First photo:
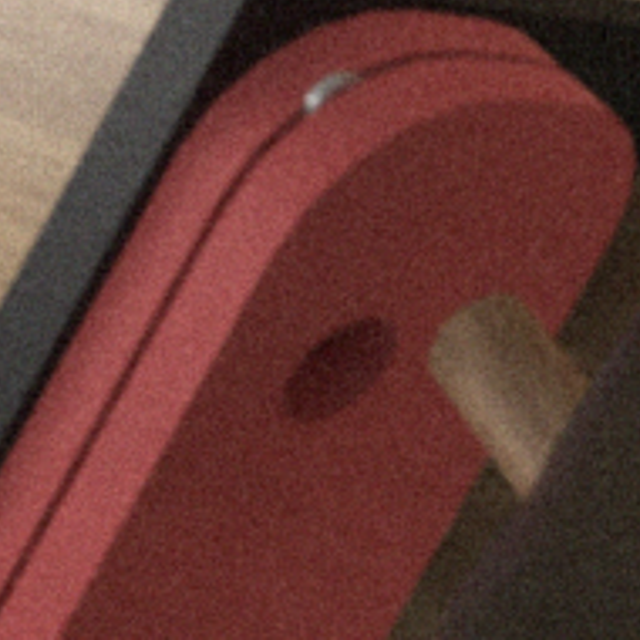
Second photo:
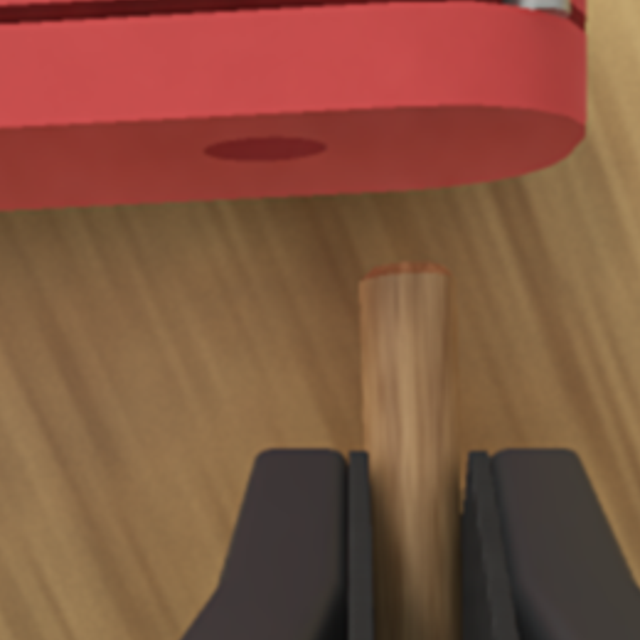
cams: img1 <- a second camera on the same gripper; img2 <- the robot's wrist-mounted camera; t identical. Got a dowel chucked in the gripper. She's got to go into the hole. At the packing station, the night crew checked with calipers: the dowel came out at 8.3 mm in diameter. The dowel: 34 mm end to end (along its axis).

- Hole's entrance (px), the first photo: [342, 369]
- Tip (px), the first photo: [471, 328]
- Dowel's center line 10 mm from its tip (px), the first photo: [535, 410]
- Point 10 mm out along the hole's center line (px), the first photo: [405, 447]
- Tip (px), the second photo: [407, 268]
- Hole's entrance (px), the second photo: [265, 149]
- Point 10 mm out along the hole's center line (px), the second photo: [272, 273]
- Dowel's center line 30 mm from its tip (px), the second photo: [416, 615]
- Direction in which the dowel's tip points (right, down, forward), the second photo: [-0.03, -0.99, -0.13]
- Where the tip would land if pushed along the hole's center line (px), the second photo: [404, 141]
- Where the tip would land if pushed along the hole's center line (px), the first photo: [403, 253]
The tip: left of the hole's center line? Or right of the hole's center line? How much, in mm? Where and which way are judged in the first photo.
Right, 9.1 mm
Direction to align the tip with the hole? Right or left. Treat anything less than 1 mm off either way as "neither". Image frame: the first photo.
Left
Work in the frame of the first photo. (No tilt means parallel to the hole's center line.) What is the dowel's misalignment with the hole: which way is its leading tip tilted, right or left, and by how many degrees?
Right, 3 degrees
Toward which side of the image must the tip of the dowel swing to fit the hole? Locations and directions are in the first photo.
Left
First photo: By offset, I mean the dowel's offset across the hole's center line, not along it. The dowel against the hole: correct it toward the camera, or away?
away
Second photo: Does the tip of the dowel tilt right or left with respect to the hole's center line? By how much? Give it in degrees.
0 degrees
